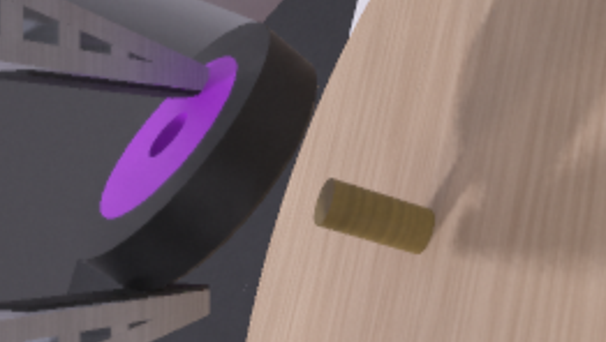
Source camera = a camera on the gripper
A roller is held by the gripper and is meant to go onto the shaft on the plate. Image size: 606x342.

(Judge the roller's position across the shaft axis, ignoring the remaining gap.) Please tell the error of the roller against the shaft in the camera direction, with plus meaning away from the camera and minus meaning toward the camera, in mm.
+2.1 mm
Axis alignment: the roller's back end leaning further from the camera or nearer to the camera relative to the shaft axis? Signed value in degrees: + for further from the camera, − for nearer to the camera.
-8
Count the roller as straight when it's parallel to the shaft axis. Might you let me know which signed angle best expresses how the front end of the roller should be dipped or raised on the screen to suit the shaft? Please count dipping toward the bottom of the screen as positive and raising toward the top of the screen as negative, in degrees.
-19°
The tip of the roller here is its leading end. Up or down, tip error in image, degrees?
Down 19°
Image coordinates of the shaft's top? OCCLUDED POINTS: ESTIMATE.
(324, 201)
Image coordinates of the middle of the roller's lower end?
(221, 172)
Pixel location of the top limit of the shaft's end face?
(331, 177)
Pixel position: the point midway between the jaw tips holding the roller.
(190, 190)
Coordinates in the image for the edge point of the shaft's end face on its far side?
(317, 199)
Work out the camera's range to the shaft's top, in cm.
17.1 cm
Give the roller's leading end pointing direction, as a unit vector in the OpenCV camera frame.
[0.62, 0.56, 0.55]
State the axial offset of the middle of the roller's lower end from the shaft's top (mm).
17.3 mm
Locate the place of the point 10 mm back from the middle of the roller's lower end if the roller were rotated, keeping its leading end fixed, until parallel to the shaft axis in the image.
(159, 154)
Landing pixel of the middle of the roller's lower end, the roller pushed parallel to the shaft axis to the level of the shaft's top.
(320, 202)
